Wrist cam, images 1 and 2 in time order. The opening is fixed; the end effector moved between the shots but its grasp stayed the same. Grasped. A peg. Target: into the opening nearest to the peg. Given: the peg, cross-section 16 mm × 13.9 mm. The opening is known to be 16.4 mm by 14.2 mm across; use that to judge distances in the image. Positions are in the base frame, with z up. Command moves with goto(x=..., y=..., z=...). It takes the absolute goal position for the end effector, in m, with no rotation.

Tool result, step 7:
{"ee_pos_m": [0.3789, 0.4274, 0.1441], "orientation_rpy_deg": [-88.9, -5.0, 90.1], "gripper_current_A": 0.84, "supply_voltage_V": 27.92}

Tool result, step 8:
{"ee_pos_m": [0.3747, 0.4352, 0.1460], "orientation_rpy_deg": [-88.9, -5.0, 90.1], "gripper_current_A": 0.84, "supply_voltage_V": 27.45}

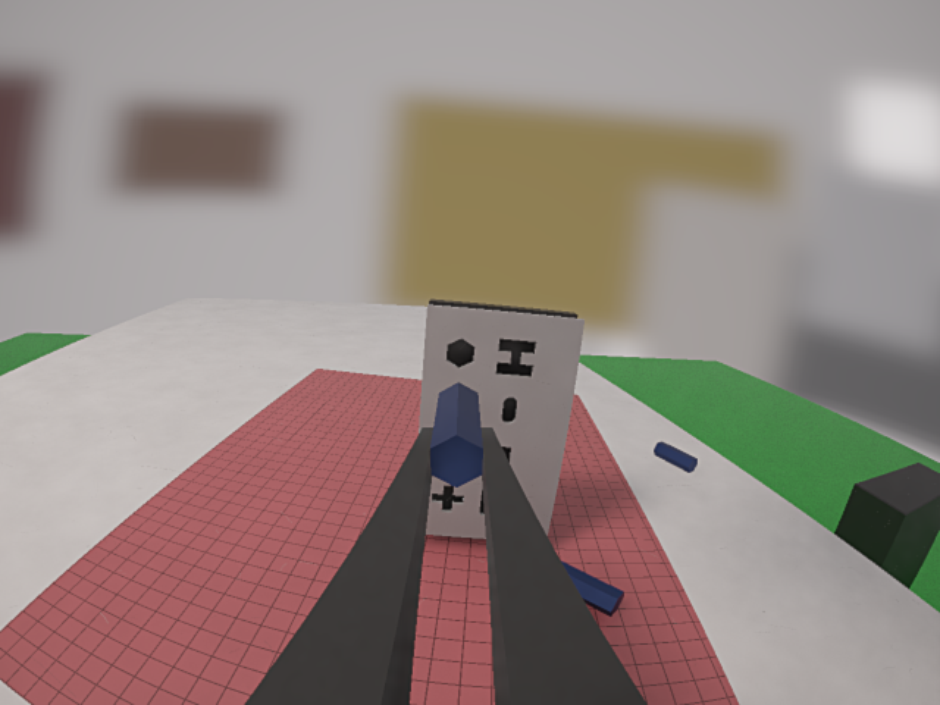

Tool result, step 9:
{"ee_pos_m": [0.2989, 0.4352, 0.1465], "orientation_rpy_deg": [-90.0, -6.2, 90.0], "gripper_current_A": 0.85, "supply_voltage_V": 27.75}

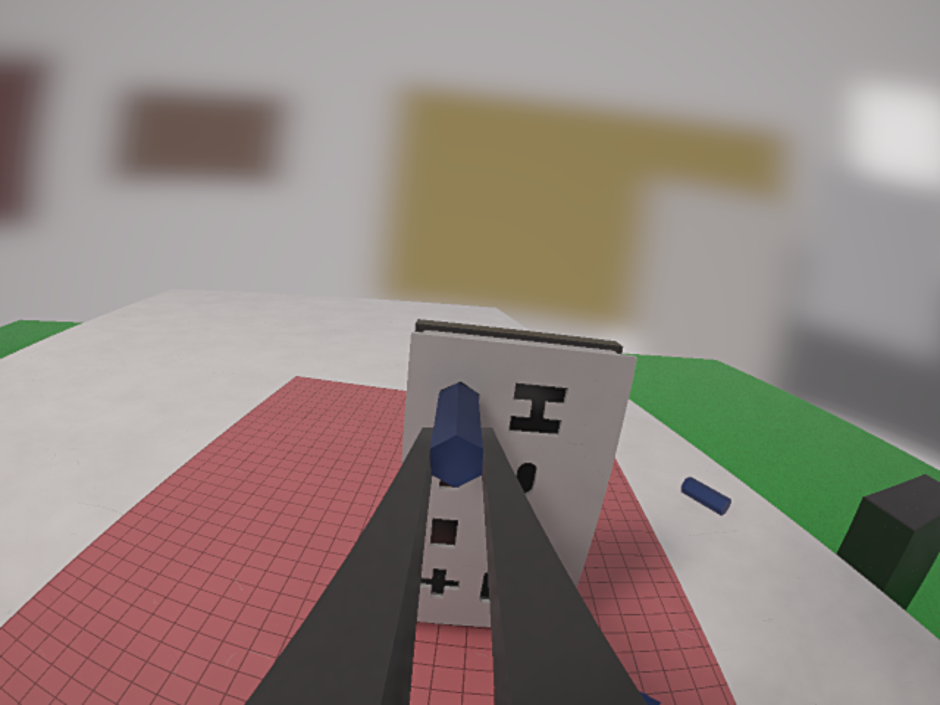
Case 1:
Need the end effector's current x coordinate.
0.2989

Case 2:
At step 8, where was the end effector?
[0.3747, 0.4352, 0.1460]

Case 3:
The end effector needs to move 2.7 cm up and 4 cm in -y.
goto(x=0.2989, y=0.3952, z=0.1735)
